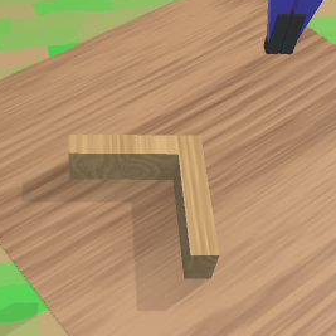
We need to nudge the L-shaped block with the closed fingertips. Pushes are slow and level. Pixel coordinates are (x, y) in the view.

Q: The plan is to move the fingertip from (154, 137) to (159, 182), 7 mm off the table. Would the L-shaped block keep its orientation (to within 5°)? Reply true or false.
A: true
